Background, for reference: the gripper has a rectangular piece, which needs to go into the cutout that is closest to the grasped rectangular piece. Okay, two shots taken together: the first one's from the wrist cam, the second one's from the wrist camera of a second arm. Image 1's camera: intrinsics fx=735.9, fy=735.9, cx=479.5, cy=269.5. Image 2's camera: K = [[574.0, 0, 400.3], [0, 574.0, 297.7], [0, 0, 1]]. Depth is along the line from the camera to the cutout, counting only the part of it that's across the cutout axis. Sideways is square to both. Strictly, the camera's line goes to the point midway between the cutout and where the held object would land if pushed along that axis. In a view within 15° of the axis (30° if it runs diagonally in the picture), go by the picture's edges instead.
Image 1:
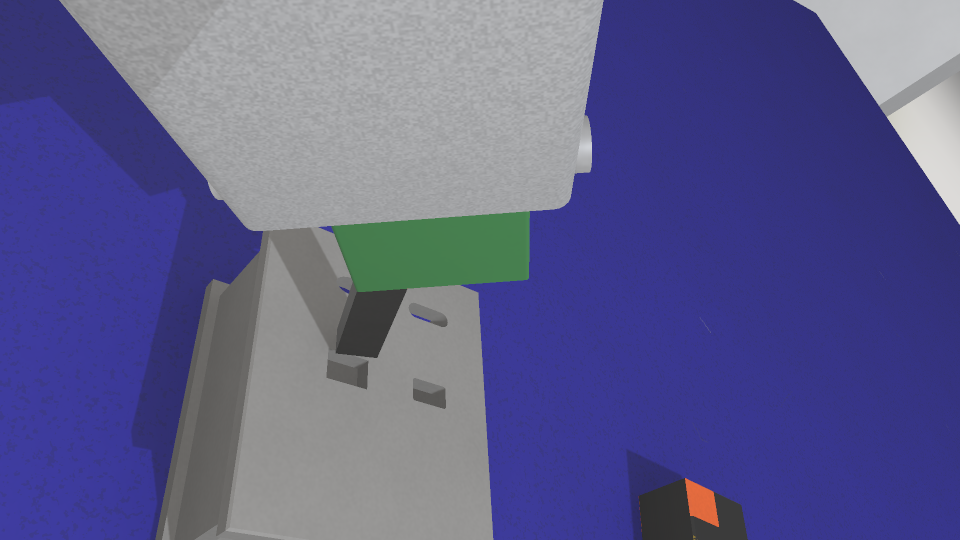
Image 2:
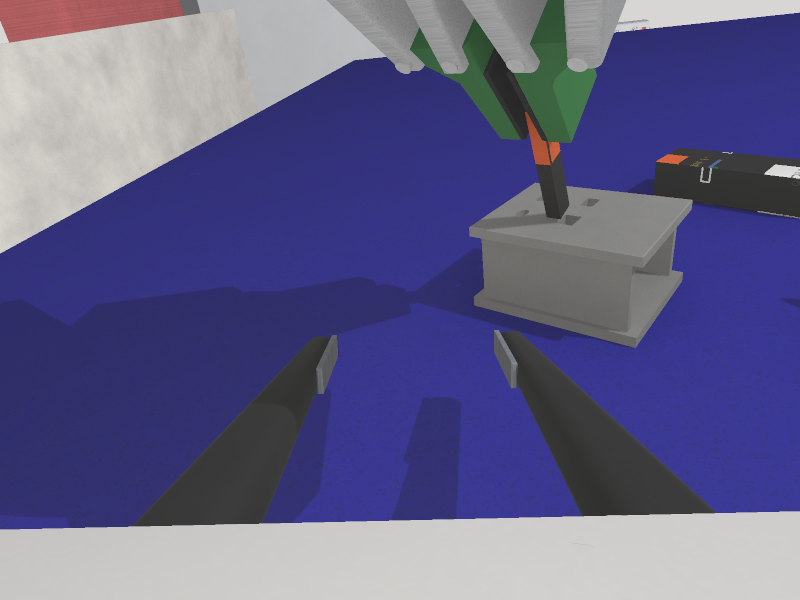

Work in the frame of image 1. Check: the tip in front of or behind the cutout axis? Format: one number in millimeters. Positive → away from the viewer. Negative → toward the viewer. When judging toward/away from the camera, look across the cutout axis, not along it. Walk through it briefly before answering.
Image 1: tip at (356, 344), cutout at (347, 368)
Image 2: tip at (558, 211), cutout at (568, 220)
Let g be the gap along the axis, d the offset away from image 1's camera, and s the offset downward in image 1
s ≈ -2.5 mm
In image 1 it looks 3.8 mm out along the axis: 0.64 g + 0.77 d + 0.01 s = 3.8
In image 2 it looks 2.8 mm out along the axis: 0.93 g + 0.34 d + 0.16 s = 2.8
Solving: g = 2.3 mm, d = 3.0 mm
Final answer: 3.0

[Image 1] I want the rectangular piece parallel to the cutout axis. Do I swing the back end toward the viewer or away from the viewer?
away

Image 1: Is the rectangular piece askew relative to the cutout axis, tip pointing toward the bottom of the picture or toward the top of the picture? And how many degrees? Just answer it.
down, 15°

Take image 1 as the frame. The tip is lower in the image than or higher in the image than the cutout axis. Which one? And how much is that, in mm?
higher, 2.5 mm

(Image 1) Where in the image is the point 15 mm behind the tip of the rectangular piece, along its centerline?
(374, 297)

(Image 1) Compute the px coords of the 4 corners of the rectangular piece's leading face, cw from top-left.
(336, 329), (377, 334), (376, 358), (335, 354)

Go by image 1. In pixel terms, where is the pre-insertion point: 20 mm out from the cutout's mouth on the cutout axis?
(413, 318)

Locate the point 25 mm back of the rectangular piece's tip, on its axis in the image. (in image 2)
(546, 149)

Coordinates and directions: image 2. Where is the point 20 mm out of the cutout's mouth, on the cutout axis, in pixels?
(570, 161)

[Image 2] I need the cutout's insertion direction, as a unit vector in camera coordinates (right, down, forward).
[0.12, 0.87, 0.48]

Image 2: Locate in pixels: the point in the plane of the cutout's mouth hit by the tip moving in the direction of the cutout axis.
(558, 218)

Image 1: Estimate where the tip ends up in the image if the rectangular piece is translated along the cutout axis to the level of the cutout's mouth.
(349, 349)

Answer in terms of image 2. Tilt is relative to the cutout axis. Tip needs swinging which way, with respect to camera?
Toward the camera.
